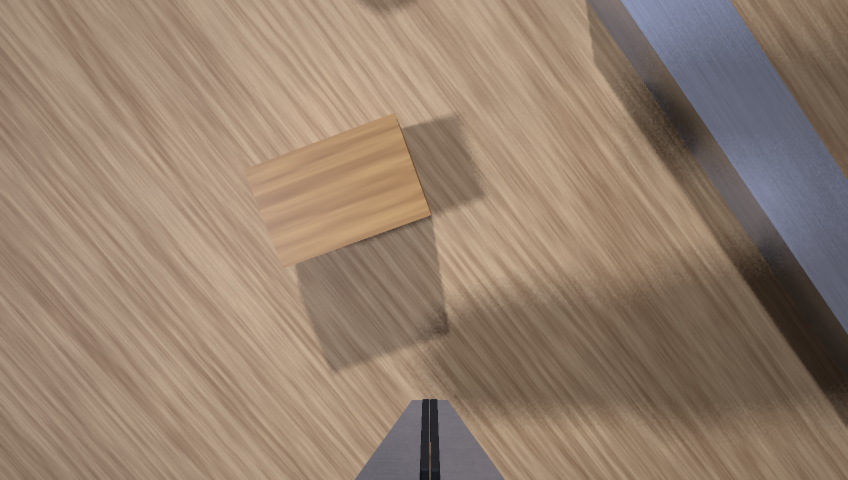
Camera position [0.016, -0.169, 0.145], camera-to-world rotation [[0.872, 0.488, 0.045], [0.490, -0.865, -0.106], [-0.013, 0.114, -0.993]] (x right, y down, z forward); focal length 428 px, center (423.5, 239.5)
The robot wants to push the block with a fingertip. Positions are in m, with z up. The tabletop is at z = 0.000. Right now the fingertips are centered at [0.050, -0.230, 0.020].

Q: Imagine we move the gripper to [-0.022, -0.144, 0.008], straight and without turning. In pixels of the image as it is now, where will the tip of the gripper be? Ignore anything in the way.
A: [360, 59]

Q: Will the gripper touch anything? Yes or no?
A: Yes
